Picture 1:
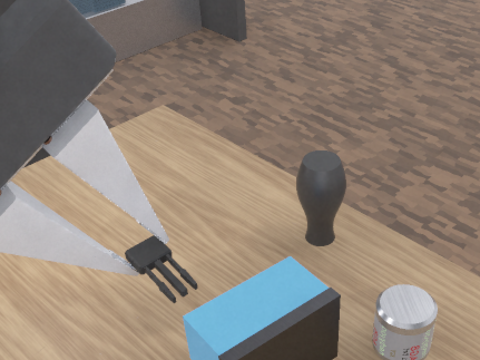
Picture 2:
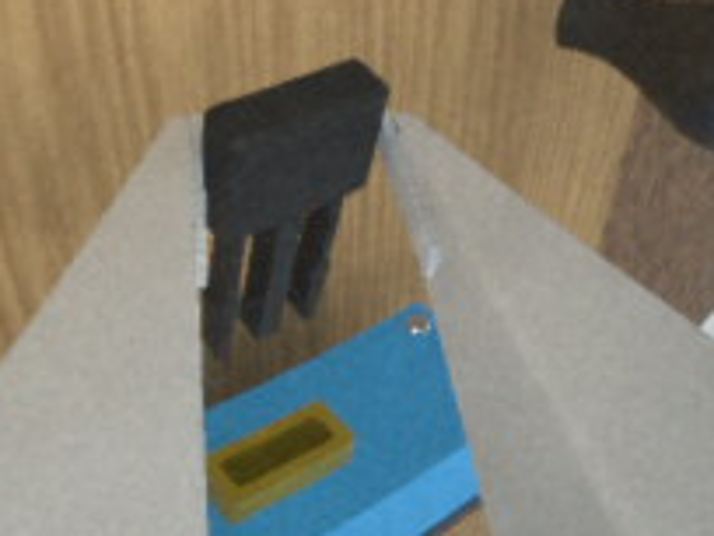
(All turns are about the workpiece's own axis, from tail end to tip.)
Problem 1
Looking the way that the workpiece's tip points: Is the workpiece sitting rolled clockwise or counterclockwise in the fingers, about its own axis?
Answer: counterclockwise

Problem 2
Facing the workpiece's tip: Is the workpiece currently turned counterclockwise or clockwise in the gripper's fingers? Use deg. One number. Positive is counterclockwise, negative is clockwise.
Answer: -28

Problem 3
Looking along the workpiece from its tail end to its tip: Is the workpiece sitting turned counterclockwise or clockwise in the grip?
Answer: counterclockwise

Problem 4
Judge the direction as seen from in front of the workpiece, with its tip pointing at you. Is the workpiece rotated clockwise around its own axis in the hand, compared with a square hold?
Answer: yes

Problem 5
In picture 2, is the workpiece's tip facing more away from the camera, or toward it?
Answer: away
